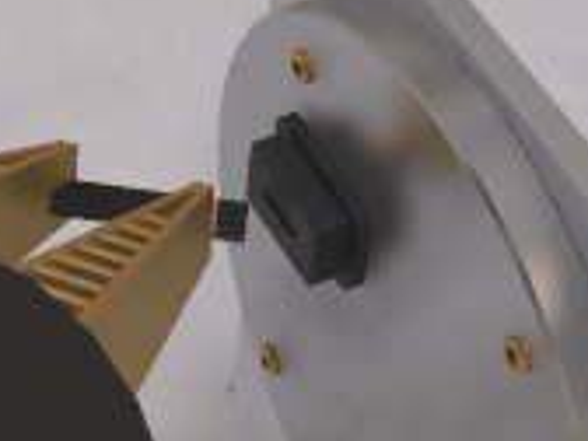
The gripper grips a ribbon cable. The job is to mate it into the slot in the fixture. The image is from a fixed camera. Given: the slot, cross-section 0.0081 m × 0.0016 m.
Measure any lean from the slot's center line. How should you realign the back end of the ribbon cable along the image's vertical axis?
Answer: Tilt it down
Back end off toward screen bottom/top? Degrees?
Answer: Toward screen top, 27°
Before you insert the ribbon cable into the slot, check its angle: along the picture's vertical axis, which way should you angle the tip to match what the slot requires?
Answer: Up
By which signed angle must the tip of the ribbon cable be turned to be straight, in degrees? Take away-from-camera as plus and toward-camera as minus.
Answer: +20°
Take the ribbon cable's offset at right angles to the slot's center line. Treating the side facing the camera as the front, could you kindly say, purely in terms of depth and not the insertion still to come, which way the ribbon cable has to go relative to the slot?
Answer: Toward the front
